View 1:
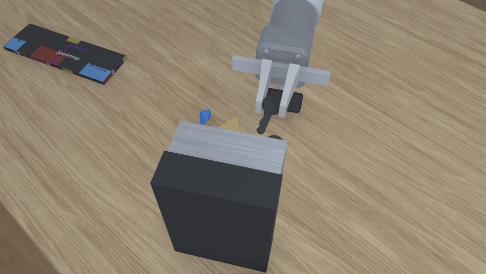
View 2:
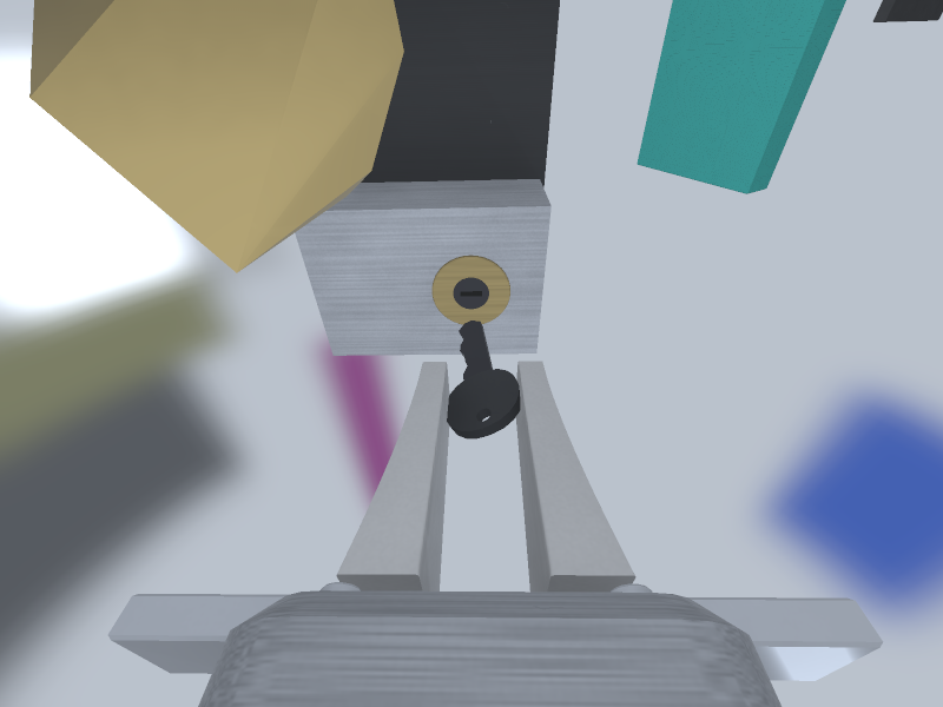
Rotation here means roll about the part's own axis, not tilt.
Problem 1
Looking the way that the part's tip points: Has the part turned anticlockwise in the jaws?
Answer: Yes

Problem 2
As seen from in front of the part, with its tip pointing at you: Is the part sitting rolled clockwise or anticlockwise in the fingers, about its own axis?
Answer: Clockwise

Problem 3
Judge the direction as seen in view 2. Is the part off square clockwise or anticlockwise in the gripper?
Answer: Anticlockwise
